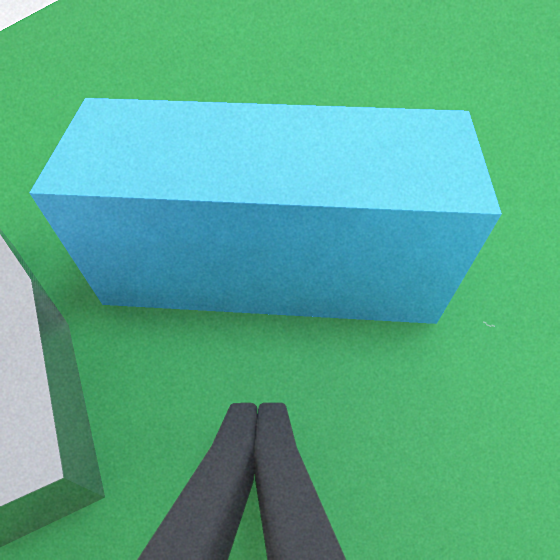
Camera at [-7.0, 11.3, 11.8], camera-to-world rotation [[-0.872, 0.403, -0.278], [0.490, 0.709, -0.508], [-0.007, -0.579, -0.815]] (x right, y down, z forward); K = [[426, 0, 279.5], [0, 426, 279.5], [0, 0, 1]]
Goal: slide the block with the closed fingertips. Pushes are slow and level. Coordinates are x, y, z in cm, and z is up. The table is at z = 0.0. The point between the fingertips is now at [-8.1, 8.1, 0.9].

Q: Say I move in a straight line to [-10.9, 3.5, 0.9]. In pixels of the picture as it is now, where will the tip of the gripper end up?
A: [270, 255]

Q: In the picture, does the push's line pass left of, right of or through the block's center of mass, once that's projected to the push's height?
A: Through it

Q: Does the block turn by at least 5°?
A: No
